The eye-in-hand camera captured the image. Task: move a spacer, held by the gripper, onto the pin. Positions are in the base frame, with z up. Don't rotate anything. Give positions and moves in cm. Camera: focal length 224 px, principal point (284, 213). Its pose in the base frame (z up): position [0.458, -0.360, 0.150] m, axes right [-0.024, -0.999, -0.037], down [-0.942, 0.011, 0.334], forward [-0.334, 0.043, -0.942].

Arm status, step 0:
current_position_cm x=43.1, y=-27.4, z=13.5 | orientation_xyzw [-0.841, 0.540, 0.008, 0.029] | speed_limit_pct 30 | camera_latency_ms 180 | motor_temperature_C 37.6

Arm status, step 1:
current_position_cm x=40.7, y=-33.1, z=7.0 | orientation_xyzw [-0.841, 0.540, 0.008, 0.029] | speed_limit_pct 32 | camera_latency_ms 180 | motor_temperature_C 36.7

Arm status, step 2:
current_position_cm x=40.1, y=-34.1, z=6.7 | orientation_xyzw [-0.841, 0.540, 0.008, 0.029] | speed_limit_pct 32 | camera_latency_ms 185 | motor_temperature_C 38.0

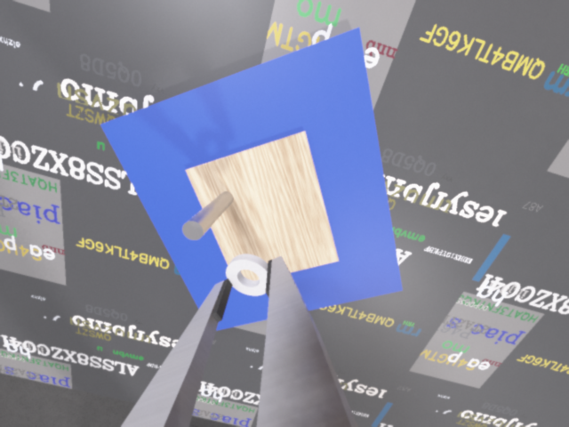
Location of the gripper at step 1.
x=40.7, y=-33.1, z=7.0

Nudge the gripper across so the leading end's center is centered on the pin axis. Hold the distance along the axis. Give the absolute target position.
x=41.8, y=-31.4, z=6.7

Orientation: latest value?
[-0.841, 0.540, 0.008, 0.029]

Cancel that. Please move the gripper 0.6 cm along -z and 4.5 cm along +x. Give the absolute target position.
x=44.6, y=-34.1, z=6.1
